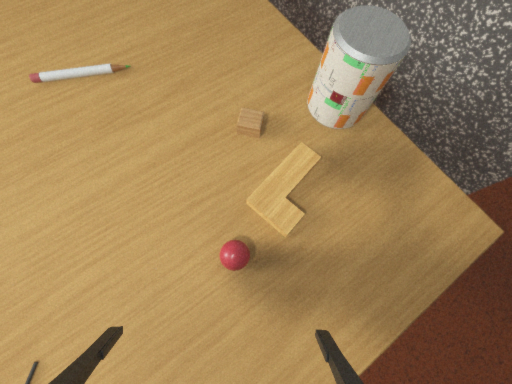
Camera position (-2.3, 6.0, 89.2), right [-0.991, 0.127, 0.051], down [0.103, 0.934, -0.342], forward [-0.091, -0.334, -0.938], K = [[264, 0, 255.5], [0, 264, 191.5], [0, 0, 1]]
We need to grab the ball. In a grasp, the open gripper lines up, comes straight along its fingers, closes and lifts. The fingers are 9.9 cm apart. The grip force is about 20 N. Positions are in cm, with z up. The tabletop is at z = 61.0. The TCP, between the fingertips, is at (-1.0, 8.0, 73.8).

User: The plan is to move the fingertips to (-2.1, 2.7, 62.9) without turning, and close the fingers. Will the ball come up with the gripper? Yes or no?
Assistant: Yes

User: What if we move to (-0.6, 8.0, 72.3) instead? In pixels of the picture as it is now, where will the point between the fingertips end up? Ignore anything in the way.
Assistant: (215, 328)

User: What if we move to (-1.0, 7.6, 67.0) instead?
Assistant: (226, 312)
